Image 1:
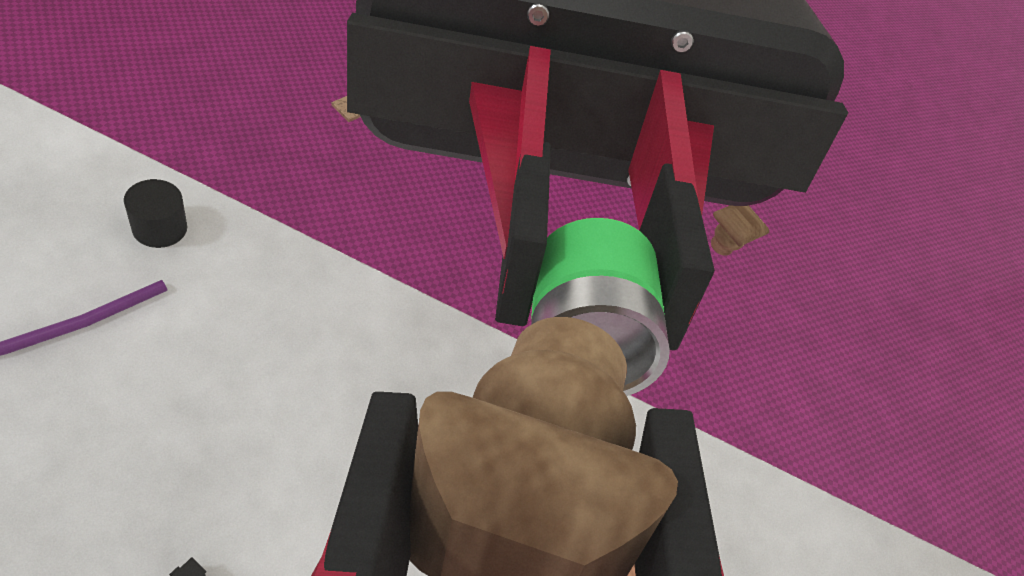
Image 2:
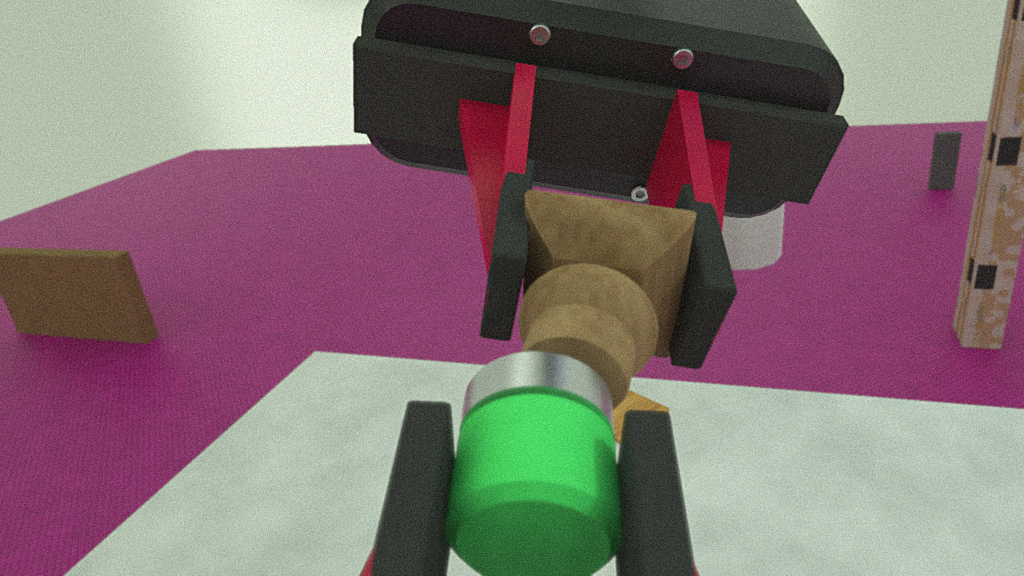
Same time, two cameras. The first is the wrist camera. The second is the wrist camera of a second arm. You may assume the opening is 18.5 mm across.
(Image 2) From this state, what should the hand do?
Swing the gripped part's back end 12° left, pivoting on its tip. Move the gripped part 5.2 mm left and 2.2 mm away from the camera. Then guide it straight in.

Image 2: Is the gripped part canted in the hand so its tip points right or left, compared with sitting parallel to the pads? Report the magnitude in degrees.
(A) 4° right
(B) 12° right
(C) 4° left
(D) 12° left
D
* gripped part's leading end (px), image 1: (570, 357)
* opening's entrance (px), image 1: (598, 355)
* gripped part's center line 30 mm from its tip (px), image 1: (520, 526)
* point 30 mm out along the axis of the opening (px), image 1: (605, 525)
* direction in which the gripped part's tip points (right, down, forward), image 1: [0.27, -0.63, 0.73]
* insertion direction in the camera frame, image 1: [0.06, -0.67, 0.74]
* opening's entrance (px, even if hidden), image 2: (537, 406)
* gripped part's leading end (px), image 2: (571, 379)
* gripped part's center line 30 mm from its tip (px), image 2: (603, 271)
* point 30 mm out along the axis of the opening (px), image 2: (541, 287)
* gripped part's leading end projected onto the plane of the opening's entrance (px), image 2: (572, 396)
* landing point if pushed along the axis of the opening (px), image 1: (570, 340)
